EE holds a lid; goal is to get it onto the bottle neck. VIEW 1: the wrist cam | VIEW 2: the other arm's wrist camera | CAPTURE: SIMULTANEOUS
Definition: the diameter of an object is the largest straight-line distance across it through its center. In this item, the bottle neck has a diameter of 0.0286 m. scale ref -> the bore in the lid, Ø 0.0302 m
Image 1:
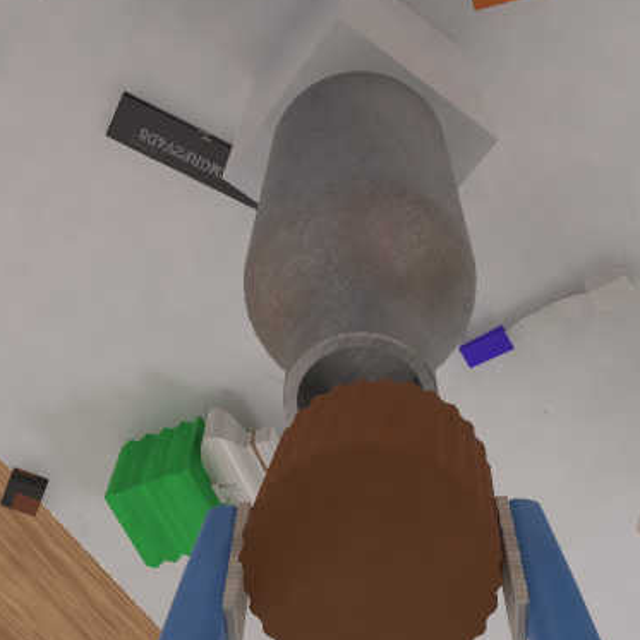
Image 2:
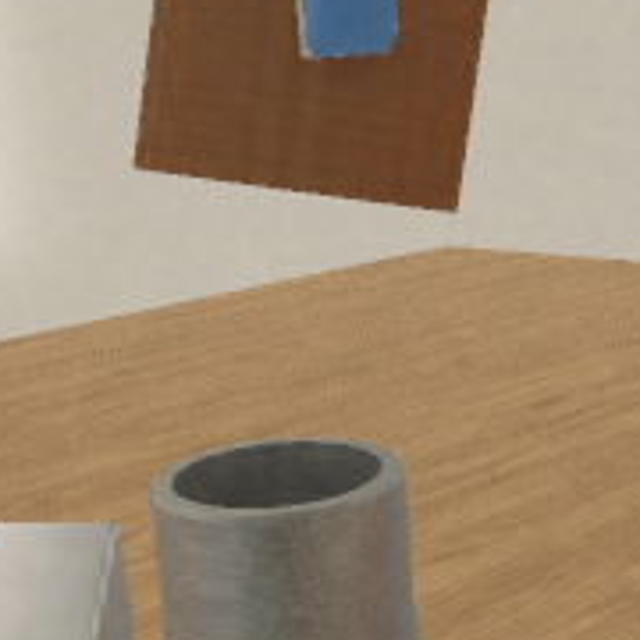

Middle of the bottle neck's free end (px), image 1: (360, 402)
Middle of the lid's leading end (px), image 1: (380, 482)
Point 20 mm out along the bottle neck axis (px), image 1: (361, 464)
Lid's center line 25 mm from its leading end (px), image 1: (370, 554)
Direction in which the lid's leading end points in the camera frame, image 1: [0.12, -0.28, 0.95]
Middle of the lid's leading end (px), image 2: (295, 191)
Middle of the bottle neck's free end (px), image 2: (276, 472)
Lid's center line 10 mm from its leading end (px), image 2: (308, 95)
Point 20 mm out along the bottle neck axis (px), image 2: (261, 296)
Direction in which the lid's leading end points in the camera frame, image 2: [-0.14, 0.99, 0.09]
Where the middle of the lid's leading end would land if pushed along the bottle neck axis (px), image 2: (319, 475)
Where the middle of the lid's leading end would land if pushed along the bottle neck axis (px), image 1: (376, 382)

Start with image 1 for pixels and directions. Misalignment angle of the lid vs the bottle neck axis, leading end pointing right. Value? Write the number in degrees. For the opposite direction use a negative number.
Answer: 4

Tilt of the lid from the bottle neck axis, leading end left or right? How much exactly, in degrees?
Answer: Right, 4°

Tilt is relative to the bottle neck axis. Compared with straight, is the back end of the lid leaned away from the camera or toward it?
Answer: Toward the camera

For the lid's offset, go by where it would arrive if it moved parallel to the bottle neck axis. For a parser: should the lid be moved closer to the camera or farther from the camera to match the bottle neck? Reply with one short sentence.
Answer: It should be moved farther from the camera.

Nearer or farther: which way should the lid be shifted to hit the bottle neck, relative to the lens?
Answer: Farther

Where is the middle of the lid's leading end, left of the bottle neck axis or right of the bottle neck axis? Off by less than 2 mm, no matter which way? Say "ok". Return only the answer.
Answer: Right

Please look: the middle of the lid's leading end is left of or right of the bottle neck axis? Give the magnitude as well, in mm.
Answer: Right, 3.1 mm
